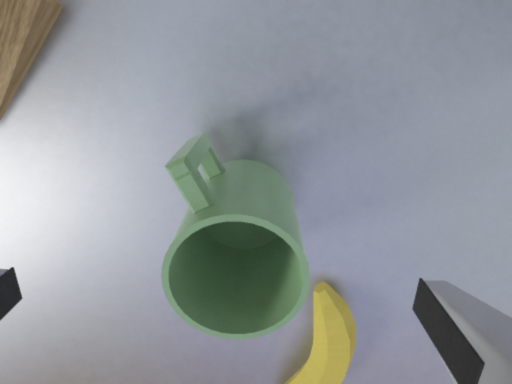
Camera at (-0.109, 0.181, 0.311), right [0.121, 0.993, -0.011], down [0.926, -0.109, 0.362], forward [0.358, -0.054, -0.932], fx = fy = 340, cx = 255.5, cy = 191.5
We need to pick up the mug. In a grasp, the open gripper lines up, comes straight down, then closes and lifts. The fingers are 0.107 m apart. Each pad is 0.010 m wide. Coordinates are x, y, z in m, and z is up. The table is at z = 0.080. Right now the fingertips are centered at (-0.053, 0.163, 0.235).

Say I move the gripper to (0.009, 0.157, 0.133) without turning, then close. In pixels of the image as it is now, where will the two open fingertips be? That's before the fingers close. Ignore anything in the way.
(157, 267) and (330, 271)

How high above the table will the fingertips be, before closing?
0.053 m

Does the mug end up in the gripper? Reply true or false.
true

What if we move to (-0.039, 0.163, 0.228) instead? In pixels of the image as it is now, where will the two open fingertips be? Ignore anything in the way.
(50, 311) and (404, 320)

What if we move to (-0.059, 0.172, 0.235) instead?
(47, 261) and (454, 272)

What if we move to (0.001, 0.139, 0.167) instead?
(101, 295) and (309, 301)

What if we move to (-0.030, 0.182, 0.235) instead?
(112, 343) and (479, 353)

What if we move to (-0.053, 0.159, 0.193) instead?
(81, 217) and (359, 225)
